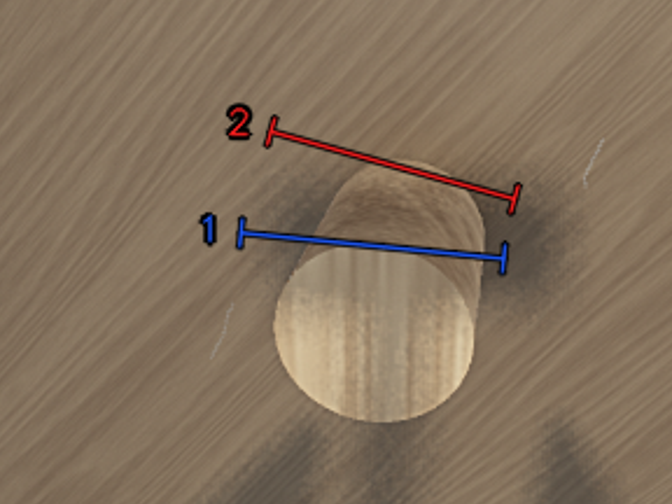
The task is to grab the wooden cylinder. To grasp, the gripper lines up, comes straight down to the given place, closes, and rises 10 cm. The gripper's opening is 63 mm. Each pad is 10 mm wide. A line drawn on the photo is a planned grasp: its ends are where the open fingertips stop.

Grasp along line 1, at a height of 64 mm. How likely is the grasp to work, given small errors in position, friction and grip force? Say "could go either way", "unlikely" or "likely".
unlikely
